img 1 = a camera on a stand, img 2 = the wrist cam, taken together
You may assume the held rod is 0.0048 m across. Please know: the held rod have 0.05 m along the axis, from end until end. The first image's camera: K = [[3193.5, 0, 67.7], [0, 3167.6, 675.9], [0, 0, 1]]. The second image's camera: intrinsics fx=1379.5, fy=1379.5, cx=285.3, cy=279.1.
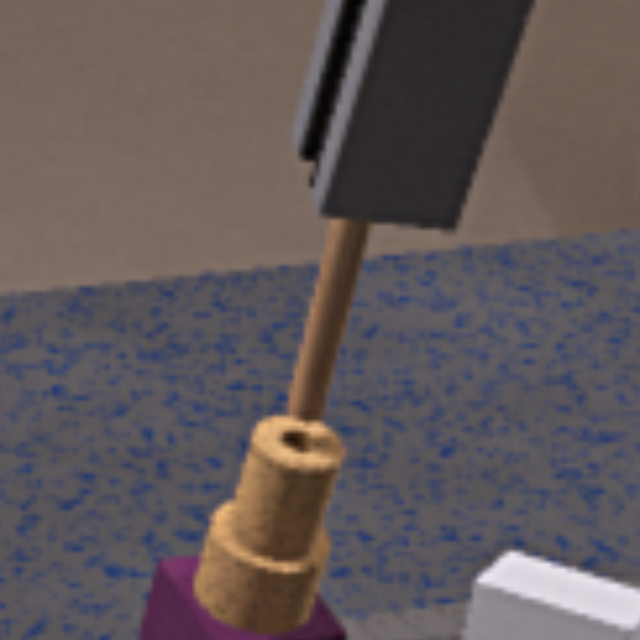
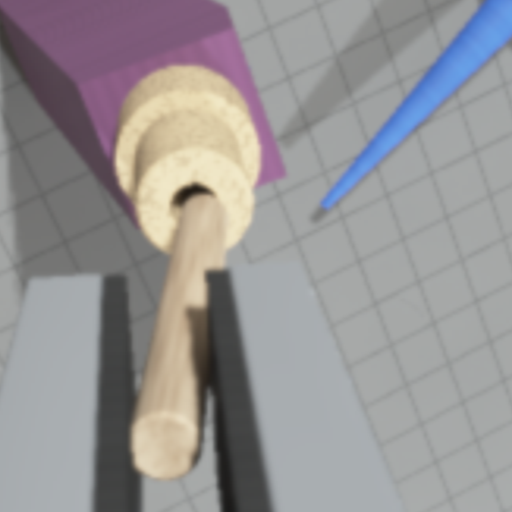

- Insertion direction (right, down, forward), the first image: [-0.20, 0.76, 0.61]
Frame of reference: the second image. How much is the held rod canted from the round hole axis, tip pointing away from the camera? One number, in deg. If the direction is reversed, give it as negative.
5
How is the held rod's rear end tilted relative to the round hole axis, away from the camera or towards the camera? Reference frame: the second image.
Towards
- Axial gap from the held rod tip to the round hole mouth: 3.9 mm
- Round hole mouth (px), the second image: x=194, y=206
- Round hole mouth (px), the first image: x=299, y=440
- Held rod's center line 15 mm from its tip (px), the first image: x=327, y=319
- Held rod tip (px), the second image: x=204, y=217
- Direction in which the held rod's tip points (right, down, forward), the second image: [-0.01, -0.33, 0.94]
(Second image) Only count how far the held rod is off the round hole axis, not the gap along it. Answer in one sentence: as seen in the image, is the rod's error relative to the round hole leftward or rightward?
Its error is rightward.
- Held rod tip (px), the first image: x=304, y=412
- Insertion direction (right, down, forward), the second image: [-0.11, -0.39, 0.91]
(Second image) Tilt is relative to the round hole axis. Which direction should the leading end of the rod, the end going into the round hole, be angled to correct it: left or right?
left
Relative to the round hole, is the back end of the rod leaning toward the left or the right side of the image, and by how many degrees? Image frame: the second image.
Toward the left side, 5 degrees
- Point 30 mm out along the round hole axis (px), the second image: x=211, y=335
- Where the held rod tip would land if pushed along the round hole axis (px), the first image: x=297, y=437
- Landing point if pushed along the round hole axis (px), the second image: x=202, y=204
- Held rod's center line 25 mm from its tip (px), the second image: x=189, y=307
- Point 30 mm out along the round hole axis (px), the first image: x=360, y=240
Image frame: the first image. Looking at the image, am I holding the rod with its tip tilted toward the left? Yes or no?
No
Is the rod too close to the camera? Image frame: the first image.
No.
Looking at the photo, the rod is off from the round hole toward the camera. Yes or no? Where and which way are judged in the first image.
No
